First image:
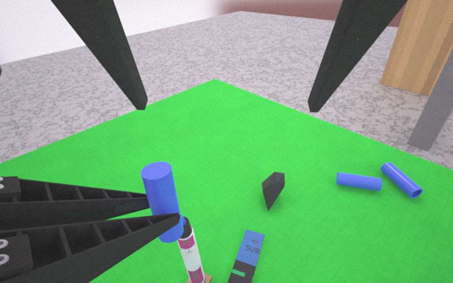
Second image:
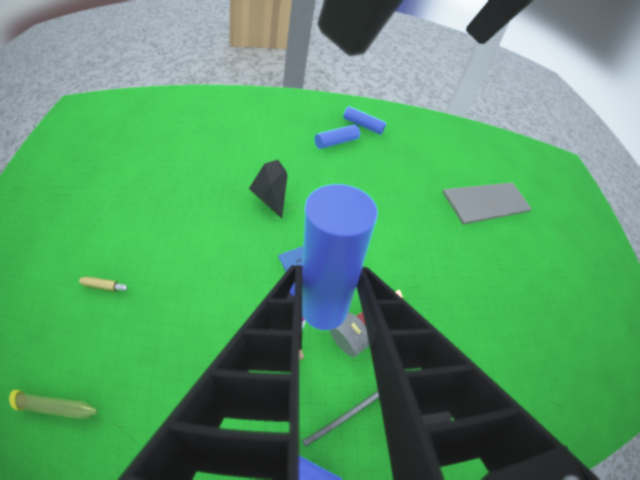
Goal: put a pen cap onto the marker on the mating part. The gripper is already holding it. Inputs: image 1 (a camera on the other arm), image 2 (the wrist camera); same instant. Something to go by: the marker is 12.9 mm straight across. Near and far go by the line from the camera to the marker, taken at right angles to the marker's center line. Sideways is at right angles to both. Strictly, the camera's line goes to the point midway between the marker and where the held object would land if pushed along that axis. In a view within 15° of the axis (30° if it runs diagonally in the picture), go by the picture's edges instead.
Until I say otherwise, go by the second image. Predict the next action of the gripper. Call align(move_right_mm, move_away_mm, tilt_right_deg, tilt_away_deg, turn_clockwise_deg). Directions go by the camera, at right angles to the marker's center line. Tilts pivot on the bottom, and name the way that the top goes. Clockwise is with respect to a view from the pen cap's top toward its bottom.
align(-12.9, 10.1, 6, -4, 0)
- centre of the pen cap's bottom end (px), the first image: (170, 232)
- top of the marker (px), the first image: (179, 216)
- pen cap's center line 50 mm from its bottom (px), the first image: (157, 175)
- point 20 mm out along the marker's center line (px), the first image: (175, 199)
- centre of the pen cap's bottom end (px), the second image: (324, 309)
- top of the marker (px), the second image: (298, 282)
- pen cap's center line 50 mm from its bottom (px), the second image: (339, 219)
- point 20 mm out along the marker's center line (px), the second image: (303, 257)
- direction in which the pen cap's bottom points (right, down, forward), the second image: [-0.07, 0.64, 0.77]
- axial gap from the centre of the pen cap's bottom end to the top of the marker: 4 mm
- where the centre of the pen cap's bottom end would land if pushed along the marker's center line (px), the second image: (323, 312)
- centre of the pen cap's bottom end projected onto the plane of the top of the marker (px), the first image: (171, 235)
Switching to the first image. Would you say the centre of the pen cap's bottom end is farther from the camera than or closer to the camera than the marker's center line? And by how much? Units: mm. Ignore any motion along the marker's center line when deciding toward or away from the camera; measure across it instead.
closer, 13 mm
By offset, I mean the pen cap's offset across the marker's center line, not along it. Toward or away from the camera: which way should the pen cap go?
Away from the camera
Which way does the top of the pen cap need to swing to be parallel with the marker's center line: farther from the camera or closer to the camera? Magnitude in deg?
closer, 6°
